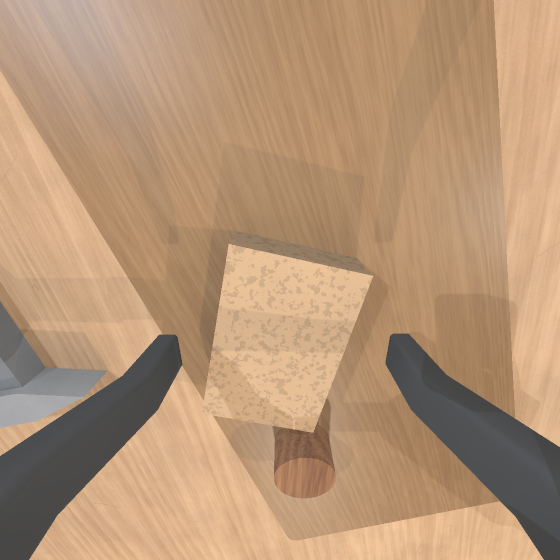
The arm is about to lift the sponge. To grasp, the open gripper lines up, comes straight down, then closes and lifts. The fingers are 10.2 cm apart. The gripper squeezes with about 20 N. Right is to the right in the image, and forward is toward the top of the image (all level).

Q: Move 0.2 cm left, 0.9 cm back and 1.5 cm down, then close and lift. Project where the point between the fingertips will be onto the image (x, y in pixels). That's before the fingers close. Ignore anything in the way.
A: (278, 347)

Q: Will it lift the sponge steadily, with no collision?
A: Yes.
